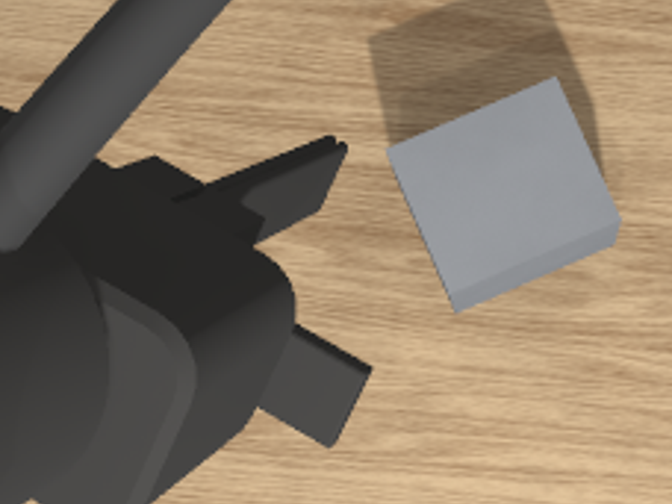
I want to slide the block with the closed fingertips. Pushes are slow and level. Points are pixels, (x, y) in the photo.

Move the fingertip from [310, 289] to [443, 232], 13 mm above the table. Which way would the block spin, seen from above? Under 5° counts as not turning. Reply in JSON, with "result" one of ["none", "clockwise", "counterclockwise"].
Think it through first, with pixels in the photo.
In the photo, it goes mostly right.
The center of mass is at [504, 198]. Projected to the push's height, it's at [504, 205].
The push's line passes through the center of mass.
Pushing right, through the center of mass, slides it with almost no turn.
Answer: {"result": "none"}
